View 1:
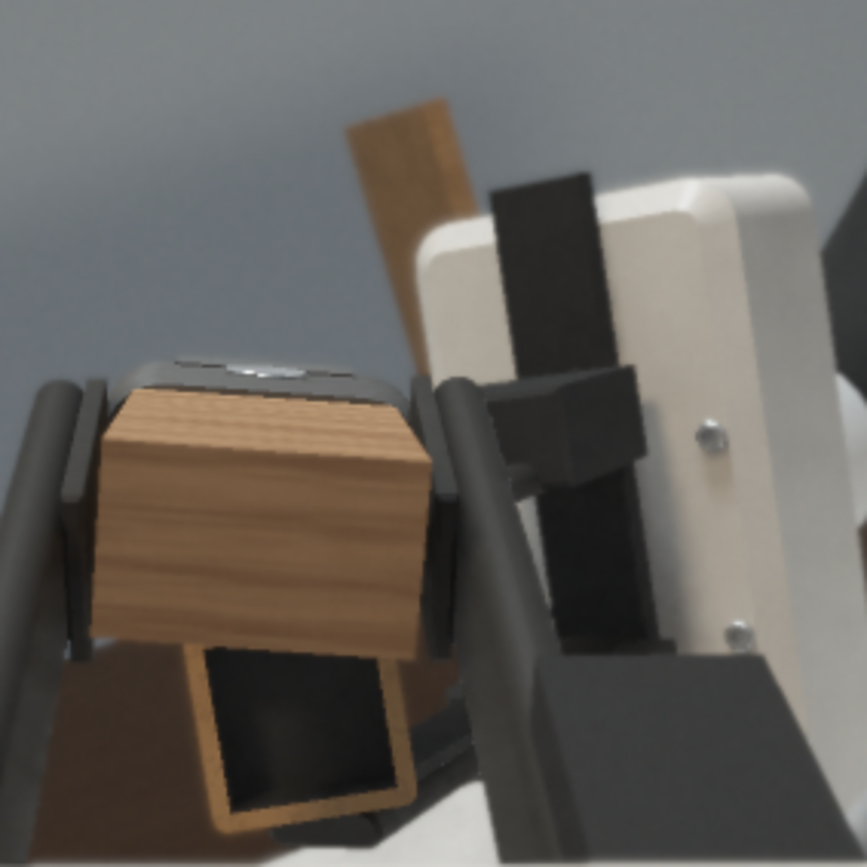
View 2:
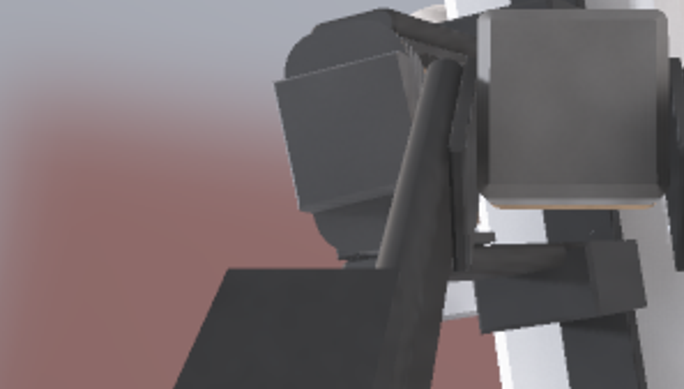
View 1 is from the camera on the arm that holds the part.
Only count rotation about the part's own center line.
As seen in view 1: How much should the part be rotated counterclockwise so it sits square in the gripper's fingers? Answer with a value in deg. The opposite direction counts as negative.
4
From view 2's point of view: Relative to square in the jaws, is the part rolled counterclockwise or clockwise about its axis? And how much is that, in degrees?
Counterclockwise, 4°
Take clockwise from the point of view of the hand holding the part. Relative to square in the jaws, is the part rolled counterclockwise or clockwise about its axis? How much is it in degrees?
Clockwise, 4°
